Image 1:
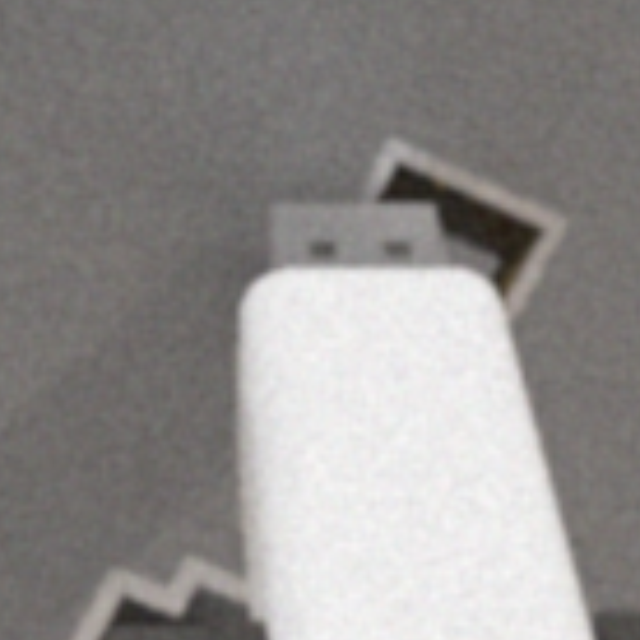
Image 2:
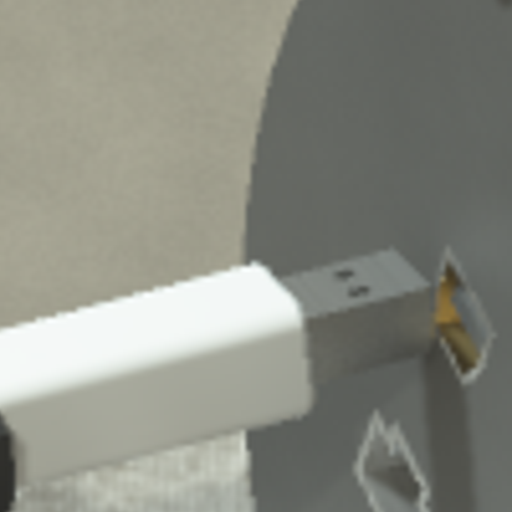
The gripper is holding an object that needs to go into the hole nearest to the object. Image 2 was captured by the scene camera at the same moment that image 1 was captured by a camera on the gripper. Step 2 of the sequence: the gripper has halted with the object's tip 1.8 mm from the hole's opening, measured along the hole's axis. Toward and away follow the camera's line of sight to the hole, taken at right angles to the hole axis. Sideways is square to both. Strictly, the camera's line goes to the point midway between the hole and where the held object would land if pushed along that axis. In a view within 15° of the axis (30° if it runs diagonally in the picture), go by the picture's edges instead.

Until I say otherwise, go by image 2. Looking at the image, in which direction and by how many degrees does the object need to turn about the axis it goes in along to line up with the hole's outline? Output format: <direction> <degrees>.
clockwise 26
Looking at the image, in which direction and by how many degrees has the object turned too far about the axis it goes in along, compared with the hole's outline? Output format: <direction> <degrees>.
counterclockwise 26
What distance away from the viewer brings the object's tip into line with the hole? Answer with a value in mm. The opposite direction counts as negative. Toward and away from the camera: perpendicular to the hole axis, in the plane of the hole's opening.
-3.9
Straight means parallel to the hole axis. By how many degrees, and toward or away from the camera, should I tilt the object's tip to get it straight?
4 degrees, away from the camera.
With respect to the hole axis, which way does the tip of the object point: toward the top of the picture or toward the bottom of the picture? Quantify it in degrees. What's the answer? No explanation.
3 degrees up
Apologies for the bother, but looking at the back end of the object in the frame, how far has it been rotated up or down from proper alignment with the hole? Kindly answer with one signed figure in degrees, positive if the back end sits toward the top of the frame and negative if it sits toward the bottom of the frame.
-3°
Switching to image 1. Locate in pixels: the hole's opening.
(435, 261)
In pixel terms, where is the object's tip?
(348, 270)
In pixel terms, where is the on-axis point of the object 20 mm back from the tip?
(380, 457)
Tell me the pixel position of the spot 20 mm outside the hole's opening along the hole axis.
(498, 409)
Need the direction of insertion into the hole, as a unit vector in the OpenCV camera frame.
[-0.03, -0.39, 0.92]
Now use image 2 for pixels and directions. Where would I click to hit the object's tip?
(416, 303)
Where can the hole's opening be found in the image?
(459, 322)
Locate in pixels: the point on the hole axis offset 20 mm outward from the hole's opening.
(243, 367)
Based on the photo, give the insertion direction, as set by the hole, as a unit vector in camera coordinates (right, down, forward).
[0.97, -0.19, 0.12]
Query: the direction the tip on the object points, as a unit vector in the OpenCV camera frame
[0.97, -0.25, 0.05]
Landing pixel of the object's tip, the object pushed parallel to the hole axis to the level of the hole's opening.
(435, 299)
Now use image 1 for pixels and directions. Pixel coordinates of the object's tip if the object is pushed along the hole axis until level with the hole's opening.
(344, 259)
